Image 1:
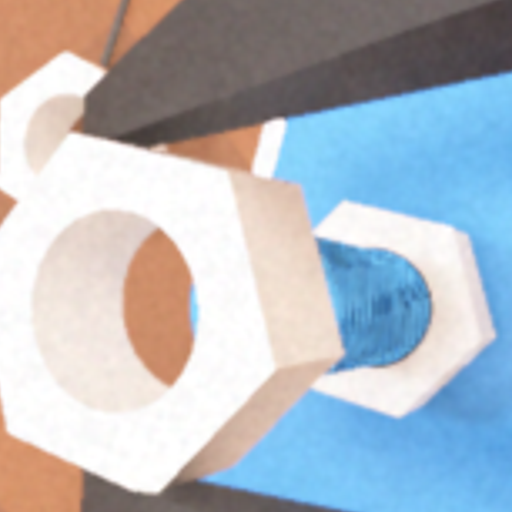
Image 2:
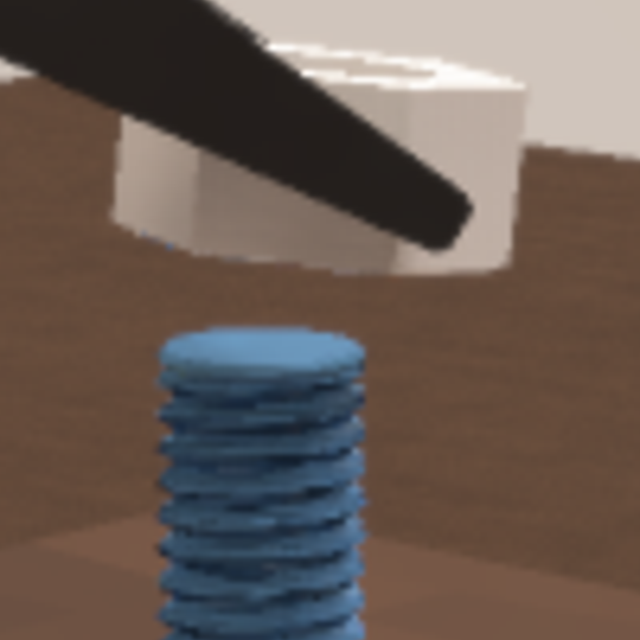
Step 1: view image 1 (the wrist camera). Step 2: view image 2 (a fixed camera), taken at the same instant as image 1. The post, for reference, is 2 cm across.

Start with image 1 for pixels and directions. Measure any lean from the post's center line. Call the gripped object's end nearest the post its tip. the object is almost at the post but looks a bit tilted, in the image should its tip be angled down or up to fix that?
its tip should be angled down.
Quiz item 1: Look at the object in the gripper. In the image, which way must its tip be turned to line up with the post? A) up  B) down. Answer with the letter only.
B
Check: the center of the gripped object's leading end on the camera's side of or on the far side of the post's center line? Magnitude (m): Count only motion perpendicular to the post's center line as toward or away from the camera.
0.0044 m to the far side
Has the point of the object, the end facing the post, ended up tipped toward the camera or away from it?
Toward the camera
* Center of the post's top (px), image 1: [261, 306]
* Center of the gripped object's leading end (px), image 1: [196, 305]
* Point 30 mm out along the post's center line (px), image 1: [148, 305]
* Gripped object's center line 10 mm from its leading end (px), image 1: [148, 308]
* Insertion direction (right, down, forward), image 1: [0.44, 0.04, 0.90]
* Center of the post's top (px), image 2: [261, 346]
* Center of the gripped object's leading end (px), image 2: [309, 247]
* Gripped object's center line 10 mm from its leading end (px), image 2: [320, 139]
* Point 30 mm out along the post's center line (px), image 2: [262, 25]
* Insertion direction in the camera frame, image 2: [0.00, 0.98, 0.22]
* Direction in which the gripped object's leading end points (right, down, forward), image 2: [-0.10, 0.98, 0.16]
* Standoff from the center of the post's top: 0.0093 m
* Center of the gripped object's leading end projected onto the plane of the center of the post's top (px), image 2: [308, 345]
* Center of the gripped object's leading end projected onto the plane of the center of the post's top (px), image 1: [227, 305]
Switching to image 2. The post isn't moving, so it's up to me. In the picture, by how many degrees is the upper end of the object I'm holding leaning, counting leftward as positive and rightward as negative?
-6°
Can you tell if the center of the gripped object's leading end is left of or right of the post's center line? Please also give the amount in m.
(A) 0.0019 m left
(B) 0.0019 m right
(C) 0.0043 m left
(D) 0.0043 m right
D
